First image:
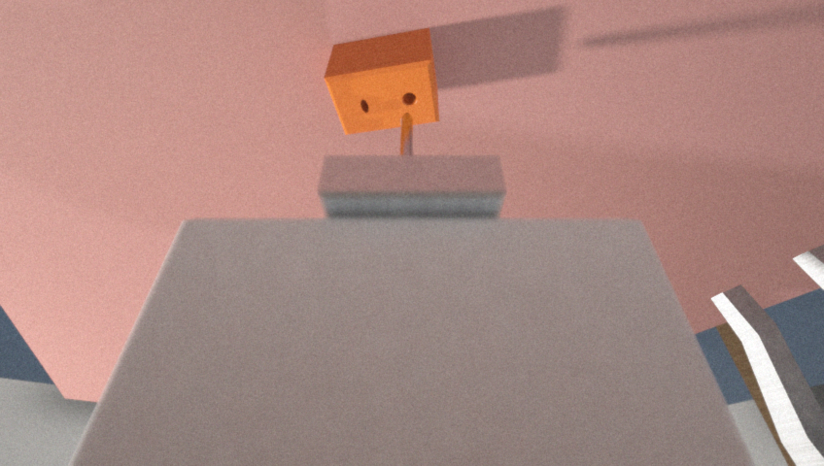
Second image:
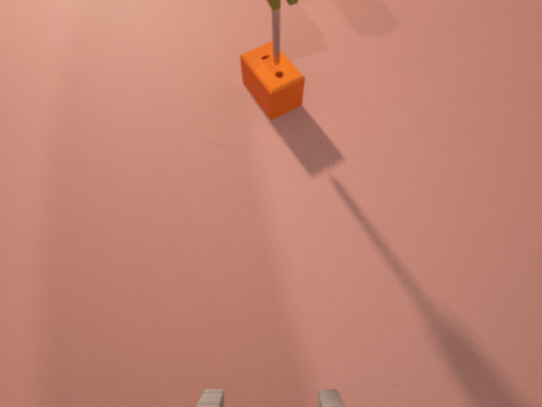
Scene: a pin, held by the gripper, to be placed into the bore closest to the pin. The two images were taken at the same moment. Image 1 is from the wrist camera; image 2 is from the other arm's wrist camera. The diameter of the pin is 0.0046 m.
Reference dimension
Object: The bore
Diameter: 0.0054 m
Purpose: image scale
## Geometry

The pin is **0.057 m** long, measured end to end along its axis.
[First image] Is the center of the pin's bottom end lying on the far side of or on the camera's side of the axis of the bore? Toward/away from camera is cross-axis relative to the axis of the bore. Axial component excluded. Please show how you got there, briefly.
The first image: tip at (407, 115), bore at (409, 99)
The second image: tip at (276, 63), bore at (279, 74)
Let g be the gap along the axis, d the offset away from the first image's camera, and s the offset to the right in the first image
s ≈ -0.8 mm
In the first image it looks 5.9 mm out along the axis: 0.53 g + 0.85 d = 5.9
In the second image it looks 6.2 mm out along the axis: 0.71 g - 0.25 d - 0.65 s = 6.2
Solving: g = 8.6 mm, d = 1.6 mm
So: Far side

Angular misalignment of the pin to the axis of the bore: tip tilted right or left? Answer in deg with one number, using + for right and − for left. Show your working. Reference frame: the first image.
Tip at (407, 115)
20 mm back along its center line: (406, 150)
If it were straight, that would be at (405, 149)
The difference has a component of 0.6 px right
At about 2.87 px/mm, that's 0.6 / 2.87 = 0.2 mm
Its tail end leans asin(0.2 / 20) = 1° that way, so its tip points left
So: -1
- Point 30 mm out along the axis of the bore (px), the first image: (408, 148)
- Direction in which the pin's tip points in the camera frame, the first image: [0.00, -0.80, 0.60]
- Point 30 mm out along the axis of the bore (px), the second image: (280, 34)
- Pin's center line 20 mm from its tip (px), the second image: (276, 37)
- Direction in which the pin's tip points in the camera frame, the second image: [0.03, 0.40, 0.92]
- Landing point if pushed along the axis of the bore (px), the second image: (276, 74)
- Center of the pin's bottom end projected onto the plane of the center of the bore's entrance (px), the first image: (407, 103)

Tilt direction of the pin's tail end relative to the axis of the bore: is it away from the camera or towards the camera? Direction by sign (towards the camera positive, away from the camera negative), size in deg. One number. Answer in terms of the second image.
1
